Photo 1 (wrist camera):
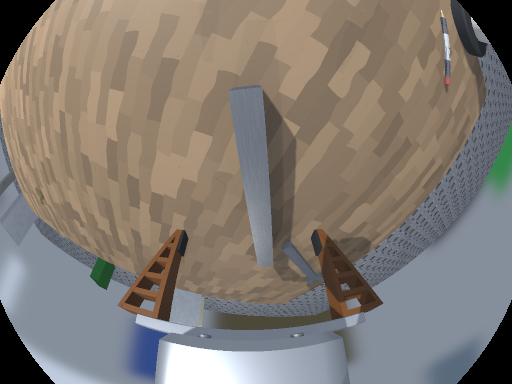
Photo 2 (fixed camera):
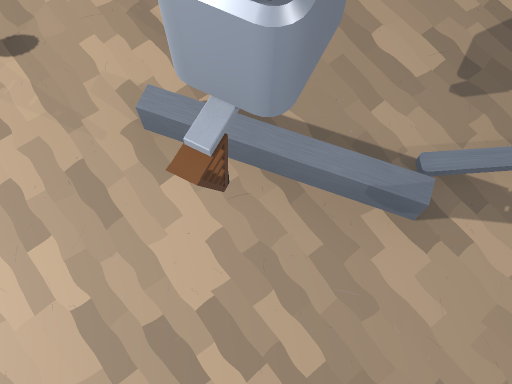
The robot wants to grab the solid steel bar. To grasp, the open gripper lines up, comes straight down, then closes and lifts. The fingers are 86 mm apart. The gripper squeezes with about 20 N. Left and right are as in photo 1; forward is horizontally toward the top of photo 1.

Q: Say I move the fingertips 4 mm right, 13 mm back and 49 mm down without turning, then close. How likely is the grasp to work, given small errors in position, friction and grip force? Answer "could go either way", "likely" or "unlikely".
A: likely
